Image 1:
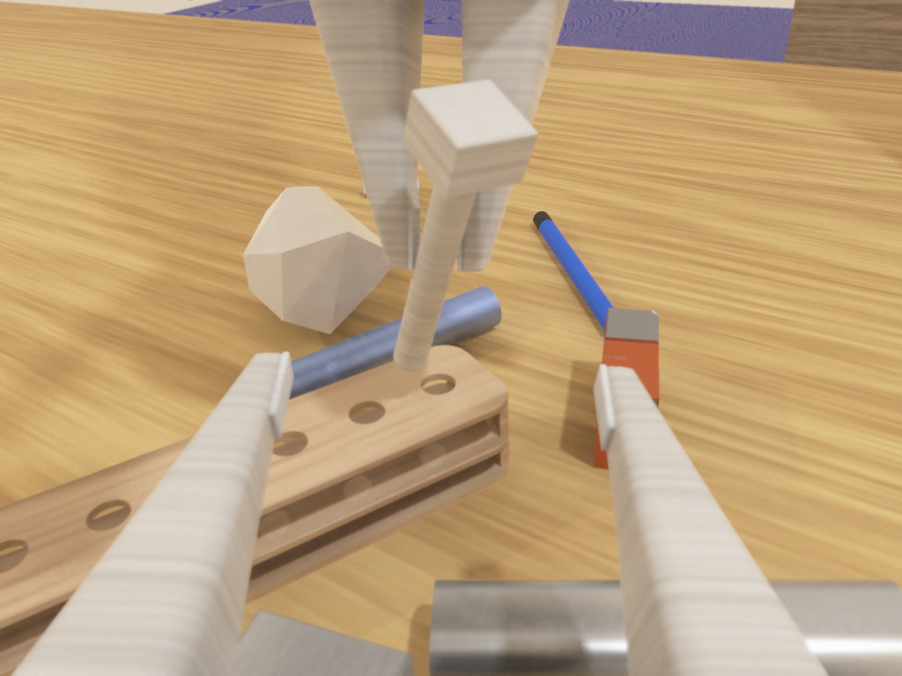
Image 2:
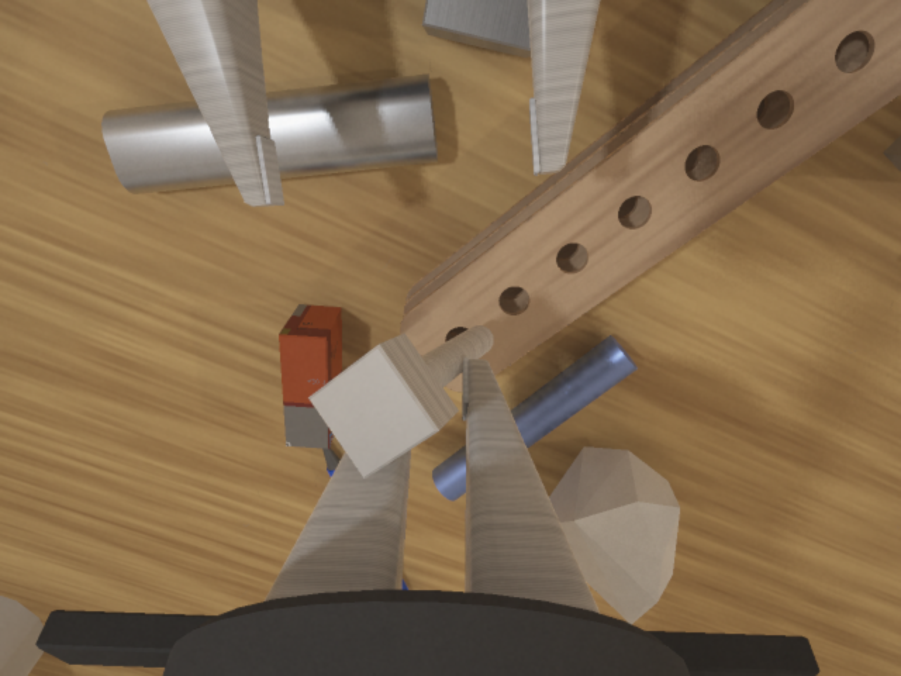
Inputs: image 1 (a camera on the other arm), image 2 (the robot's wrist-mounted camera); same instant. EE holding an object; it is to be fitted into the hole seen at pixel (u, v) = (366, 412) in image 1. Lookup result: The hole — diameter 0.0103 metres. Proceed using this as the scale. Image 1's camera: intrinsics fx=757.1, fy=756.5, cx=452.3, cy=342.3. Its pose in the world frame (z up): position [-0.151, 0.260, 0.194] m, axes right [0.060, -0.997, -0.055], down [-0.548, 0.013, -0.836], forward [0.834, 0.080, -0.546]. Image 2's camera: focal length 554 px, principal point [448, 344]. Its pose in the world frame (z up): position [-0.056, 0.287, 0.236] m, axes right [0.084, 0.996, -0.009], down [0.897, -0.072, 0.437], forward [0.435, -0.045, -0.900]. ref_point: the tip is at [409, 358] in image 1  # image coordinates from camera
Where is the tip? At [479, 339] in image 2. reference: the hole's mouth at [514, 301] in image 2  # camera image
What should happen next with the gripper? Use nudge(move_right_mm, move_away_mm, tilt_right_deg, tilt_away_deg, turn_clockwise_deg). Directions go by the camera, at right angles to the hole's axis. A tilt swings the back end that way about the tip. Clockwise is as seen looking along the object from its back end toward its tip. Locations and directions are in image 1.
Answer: nudge(-13.6, -4.1, -12, 19, 0)
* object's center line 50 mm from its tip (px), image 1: [445, 222]
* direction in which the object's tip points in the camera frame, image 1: [-0.20, 0.63, 0.75]
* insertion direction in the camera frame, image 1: [0.05, 0.84, 0.55]
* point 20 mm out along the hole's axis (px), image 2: [520, 325]
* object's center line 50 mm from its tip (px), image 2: [425, 376]
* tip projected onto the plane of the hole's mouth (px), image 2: [477, 322]
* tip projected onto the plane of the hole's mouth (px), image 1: [414, 397]
